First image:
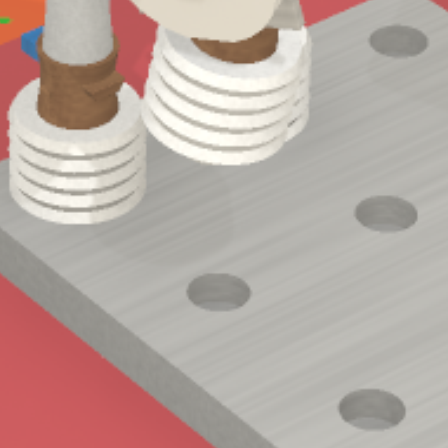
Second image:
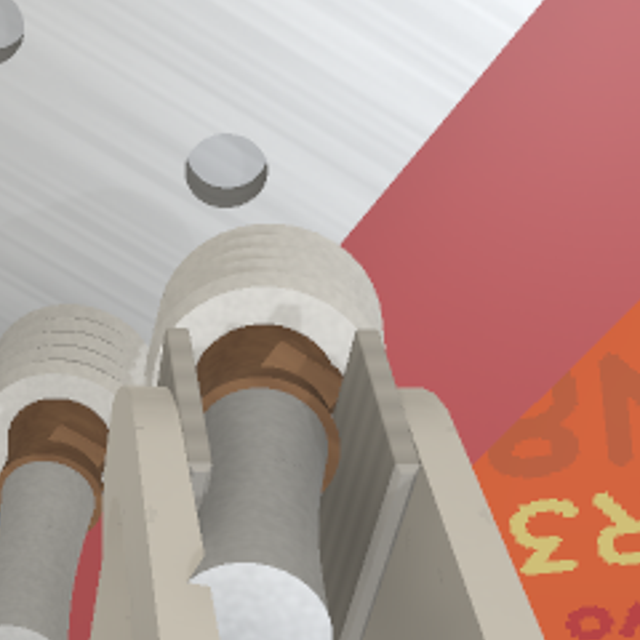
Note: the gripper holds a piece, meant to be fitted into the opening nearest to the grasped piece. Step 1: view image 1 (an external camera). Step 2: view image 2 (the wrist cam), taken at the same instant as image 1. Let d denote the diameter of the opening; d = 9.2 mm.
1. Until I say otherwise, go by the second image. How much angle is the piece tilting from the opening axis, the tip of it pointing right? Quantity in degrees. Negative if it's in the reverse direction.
1
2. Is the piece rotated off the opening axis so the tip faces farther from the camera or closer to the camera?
Farther
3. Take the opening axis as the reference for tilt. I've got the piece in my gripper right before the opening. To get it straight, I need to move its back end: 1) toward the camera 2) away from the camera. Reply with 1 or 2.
2
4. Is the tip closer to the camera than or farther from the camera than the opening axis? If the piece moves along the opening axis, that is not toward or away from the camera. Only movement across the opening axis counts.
Farther
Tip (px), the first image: (207, 148)
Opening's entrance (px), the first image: (218, 292)
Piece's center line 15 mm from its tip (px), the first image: (227, 62)
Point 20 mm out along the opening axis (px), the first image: (221, 179)
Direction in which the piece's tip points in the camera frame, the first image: [-0.10, 0.79, 0.60]
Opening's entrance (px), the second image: (226, 171)
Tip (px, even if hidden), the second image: (269, 308)
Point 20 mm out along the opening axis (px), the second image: (219, 257)
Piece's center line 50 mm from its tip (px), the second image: (251, 578)
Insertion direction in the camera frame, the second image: [0.18, -0.54, 0.82]
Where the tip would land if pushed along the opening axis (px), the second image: (271, 177)
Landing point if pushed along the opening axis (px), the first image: (203, 310)
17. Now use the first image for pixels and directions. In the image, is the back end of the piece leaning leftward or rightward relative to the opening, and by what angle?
Rightward, 9°
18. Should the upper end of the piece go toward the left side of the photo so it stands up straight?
Yes
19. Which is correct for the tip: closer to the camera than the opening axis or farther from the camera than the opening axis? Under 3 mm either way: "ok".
Closer
